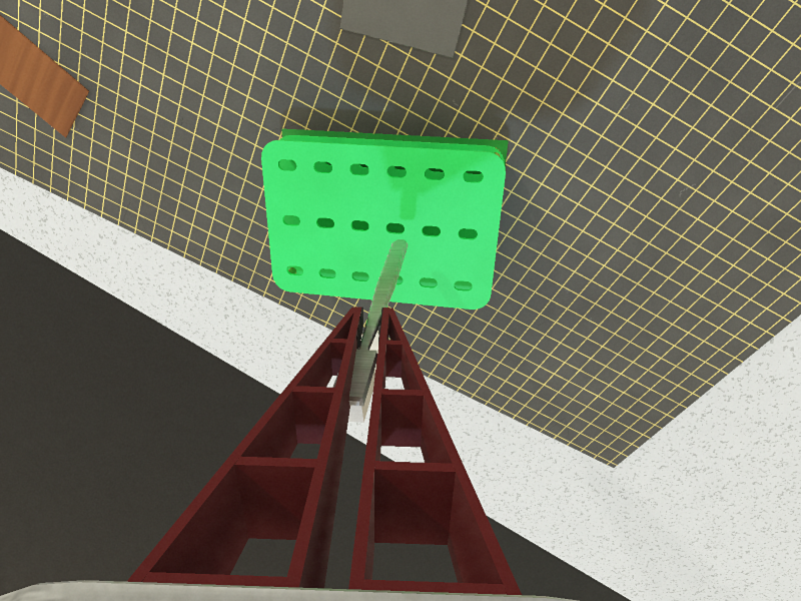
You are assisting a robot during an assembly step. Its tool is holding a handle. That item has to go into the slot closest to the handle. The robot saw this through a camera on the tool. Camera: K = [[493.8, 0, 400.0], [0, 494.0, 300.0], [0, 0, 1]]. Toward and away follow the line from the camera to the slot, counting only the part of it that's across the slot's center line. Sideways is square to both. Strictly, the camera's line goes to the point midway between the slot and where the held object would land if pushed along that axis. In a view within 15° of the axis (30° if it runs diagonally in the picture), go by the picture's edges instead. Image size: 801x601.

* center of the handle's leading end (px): (401, 241)
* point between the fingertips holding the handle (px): (372, 316)
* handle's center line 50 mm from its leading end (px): (383, 293)
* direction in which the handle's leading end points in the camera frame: [0.16, -0.55, 0.82]
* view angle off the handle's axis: 28 degrees
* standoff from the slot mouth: 19 mm
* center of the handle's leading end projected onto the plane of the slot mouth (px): (406, 230)
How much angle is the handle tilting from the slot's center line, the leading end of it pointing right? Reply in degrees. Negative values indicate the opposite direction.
-3
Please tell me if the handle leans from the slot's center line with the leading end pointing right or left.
left
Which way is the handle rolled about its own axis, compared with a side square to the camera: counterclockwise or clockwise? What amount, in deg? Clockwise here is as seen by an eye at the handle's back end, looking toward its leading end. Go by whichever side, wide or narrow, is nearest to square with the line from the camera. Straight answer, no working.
counterclockwise, 20 degrees
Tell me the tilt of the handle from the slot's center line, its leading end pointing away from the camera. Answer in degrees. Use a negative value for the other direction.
-7
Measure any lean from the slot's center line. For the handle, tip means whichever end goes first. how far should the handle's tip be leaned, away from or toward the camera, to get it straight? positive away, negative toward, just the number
+7°
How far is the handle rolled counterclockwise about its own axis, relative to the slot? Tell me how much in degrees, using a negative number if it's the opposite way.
4
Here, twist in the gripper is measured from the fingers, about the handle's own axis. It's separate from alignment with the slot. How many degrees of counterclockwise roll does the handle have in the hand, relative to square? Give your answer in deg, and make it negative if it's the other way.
4
